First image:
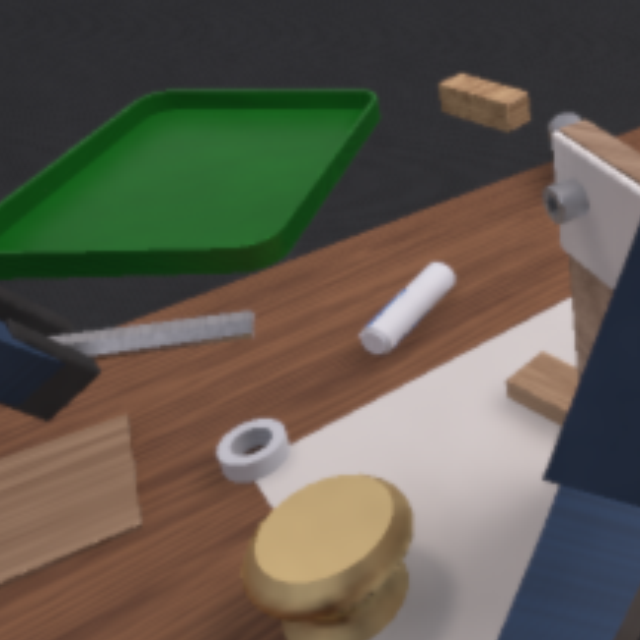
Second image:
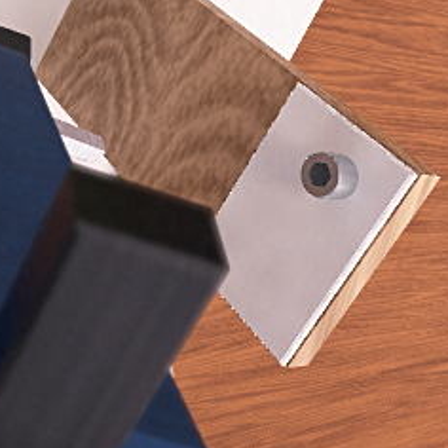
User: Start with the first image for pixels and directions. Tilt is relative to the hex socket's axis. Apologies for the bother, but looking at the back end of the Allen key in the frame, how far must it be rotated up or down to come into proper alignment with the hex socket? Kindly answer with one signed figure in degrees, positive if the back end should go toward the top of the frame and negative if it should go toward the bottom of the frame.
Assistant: -16°

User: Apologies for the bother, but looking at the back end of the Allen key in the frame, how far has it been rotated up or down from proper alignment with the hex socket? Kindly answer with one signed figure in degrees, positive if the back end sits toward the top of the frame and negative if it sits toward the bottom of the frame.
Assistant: +16°

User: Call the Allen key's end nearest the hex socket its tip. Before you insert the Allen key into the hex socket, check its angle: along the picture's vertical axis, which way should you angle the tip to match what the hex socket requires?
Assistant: Up

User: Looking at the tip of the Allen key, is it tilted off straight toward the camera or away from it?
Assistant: Toward

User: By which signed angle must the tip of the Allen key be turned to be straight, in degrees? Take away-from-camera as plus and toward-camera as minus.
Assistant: +7°
